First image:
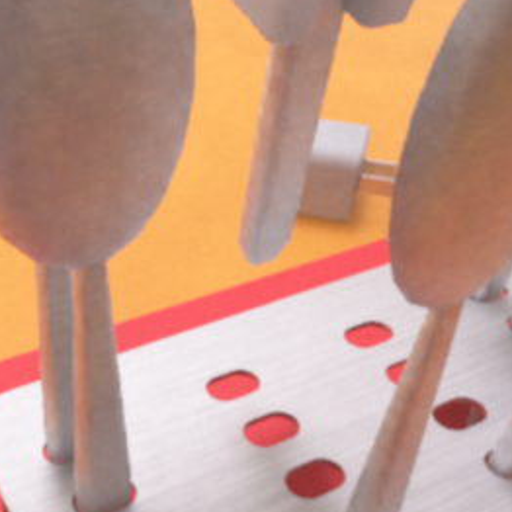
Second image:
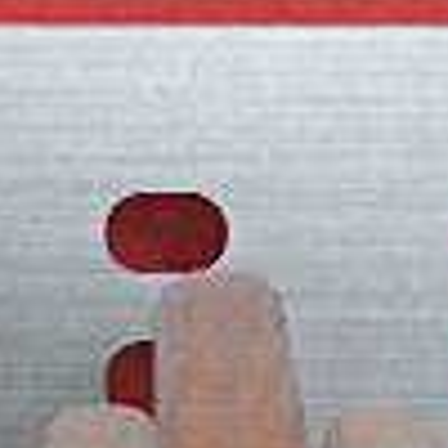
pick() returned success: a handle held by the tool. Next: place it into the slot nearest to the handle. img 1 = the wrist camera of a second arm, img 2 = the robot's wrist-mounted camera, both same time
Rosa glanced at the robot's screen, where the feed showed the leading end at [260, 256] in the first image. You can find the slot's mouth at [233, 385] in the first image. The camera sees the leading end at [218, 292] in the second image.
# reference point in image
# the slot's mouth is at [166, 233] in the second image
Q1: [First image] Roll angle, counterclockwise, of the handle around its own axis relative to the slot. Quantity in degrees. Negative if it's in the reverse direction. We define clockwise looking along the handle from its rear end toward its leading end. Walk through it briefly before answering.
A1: Across its leading end, its midline runs from [246, 261] to [274, 252]
Matched to the slot, that would run from [246, 261] to [274, 252]
So it's rolled about 0°
Final answer: 0
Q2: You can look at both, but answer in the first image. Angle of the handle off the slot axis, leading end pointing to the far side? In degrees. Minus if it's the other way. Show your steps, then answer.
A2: If it were straight, the handle would be seen about 57° from end-on
It's seen about 50° from end-on
Its rear end leans 57 - 50 = 7° to the near side, so its leading end points to the far side
Final answer: 7
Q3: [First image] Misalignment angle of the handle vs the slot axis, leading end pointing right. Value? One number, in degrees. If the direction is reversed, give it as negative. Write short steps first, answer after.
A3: Leading end at [260, 256]
30 mm back along its center line: [295, 86]
If it were straight, that would be at [284, 72]
The difference has a component of 11.9 px right
At about 7.36 px/mm, that's 11.9 / 7.36 = 1.6 mm
Its rear end leans asin(1.6 / 30) = 3° that way, so its leading end points left
Final answer: -3
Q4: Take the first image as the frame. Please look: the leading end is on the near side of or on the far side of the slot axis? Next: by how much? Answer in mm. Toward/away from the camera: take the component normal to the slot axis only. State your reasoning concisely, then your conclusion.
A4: Leading end at [260, 256], slot at [233, 385]
Gap along the axis ≈ 28.2 mm
Pushed straight in, it lands at [244, 380]
Its miss has a component of 6.1 px to the far side
Scale that way ≈ 3.49 px/mm
Offset = 6.1 / 3.49 = 1.7 mm
Final answer: Far side, 1.7 mm
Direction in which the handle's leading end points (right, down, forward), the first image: [-0.05, 0.60, 0.80]
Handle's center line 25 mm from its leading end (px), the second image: [230, 422]
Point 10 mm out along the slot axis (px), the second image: [171, 252]
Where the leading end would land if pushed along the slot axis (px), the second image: [197, 232]
